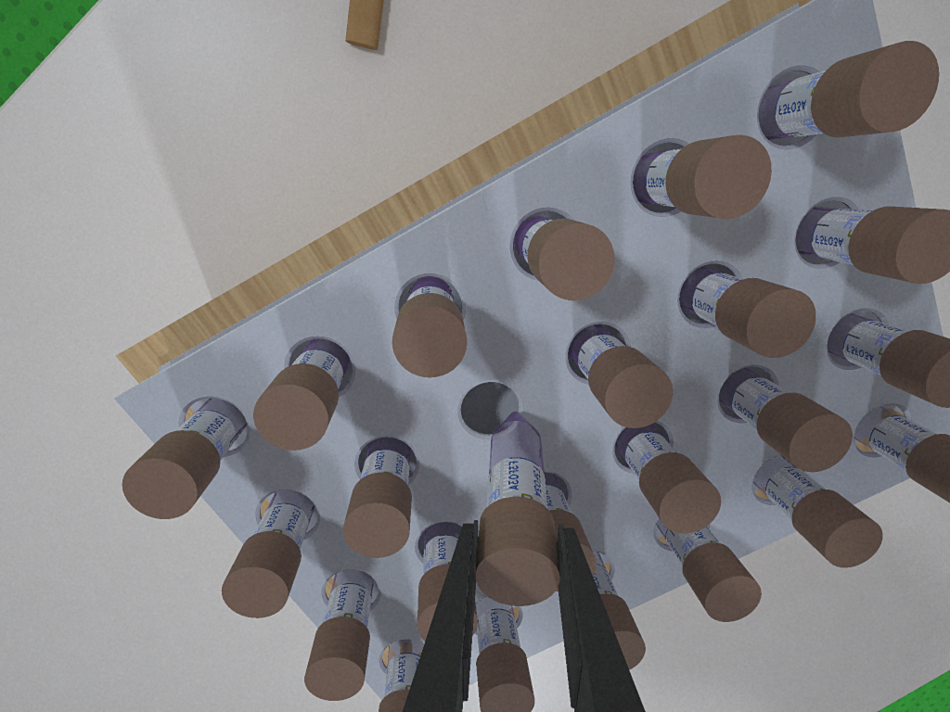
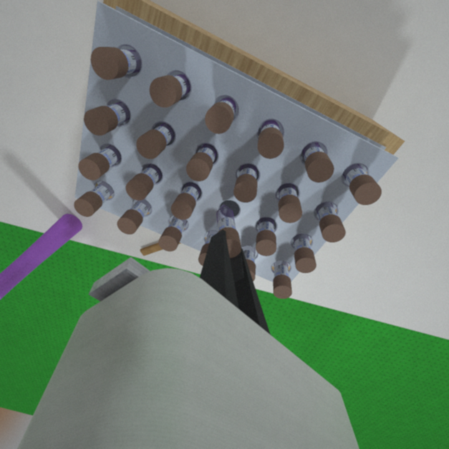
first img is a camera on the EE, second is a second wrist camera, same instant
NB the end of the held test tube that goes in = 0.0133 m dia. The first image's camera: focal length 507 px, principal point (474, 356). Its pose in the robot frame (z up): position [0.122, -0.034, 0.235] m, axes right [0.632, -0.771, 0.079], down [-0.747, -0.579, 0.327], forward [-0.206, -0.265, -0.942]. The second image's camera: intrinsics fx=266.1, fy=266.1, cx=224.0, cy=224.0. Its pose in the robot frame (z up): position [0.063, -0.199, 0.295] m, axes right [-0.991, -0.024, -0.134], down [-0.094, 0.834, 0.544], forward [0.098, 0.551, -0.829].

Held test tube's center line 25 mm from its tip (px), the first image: (516, 474)
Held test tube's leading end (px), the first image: (515, 416)
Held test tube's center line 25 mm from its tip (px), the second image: (226, 223)
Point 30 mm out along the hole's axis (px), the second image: (224, 229)
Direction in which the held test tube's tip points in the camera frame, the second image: [-0.07, -0.57, 0.82]
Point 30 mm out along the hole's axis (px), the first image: (504, 464)
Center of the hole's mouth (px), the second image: (229, 209)
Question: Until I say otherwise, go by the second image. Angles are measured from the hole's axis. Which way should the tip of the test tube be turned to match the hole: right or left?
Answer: Right
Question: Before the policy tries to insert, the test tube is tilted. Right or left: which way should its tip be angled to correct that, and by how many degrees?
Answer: Right, 12 degrees
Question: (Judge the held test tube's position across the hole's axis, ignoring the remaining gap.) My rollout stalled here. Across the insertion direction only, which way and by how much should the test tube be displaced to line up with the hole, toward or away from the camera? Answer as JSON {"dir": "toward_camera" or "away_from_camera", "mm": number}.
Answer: {"dir": "away_from_camera", "mm": 4.3}
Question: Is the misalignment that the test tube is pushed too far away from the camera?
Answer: No
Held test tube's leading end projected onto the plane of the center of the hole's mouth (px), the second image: (224, 203)
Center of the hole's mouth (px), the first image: (490, 410)
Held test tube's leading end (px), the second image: (223, 206)
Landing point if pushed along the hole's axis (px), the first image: (513, 409)
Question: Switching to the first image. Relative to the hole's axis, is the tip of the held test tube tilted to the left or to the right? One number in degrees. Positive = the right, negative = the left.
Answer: 10
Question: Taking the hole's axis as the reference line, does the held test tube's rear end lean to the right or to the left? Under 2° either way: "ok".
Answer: Left
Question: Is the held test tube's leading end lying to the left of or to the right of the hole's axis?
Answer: Right
